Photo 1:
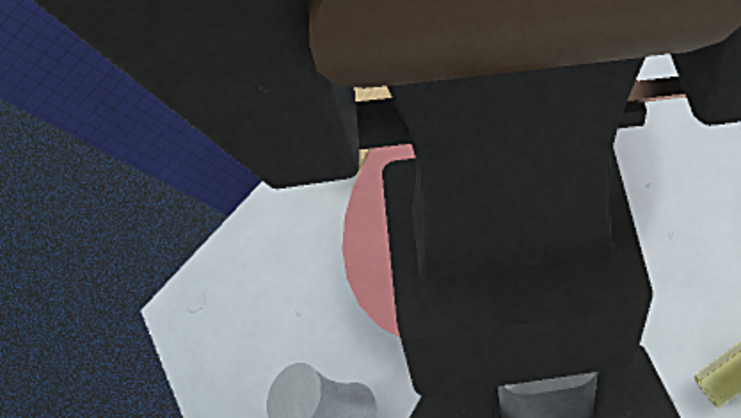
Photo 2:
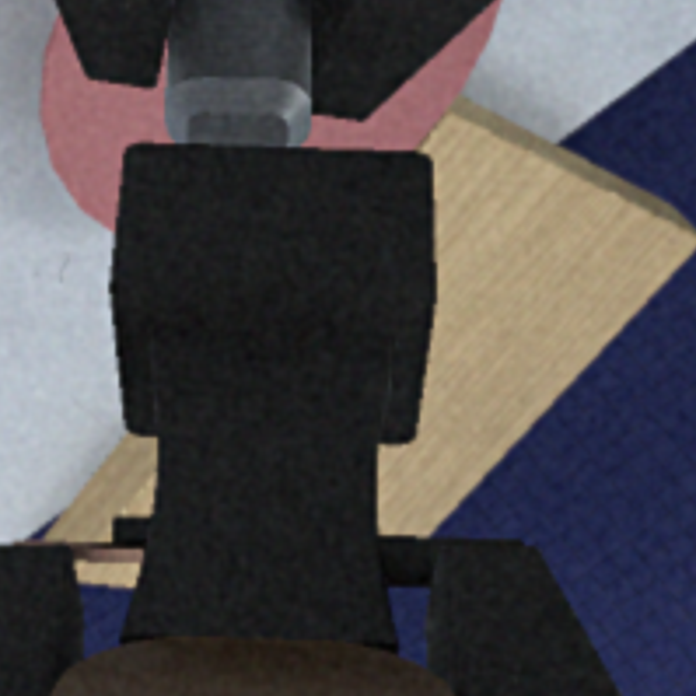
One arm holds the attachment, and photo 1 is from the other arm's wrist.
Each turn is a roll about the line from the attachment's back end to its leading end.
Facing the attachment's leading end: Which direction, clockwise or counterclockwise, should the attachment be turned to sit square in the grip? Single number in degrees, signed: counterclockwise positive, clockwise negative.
0
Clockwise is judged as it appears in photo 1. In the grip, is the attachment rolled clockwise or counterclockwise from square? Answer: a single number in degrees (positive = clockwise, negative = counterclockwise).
0
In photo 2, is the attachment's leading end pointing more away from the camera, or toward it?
away
